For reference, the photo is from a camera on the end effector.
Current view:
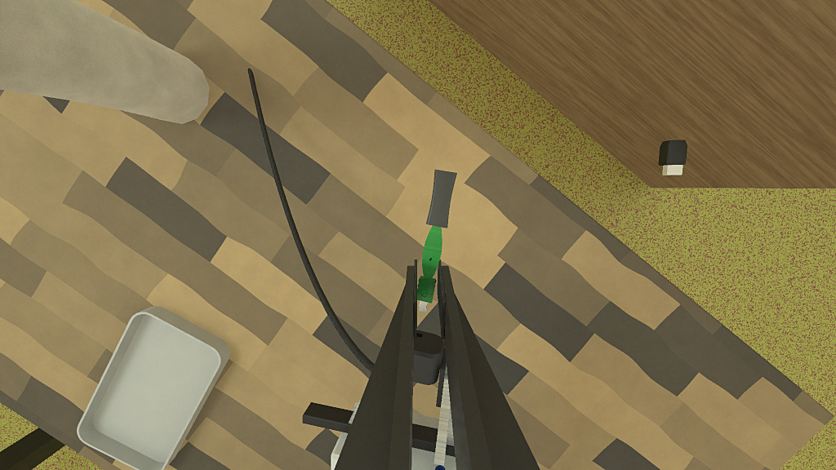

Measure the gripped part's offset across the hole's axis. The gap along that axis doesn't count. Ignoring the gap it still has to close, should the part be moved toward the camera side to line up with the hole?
Yes

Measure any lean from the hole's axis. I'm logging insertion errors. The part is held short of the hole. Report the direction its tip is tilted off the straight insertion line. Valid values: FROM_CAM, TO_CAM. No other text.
TO_CAM

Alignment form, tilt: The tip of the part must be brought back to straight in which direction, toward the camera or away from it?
The tip must be brought back 3.7° away from the camera.

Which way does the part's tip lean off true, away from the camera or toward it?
Toward
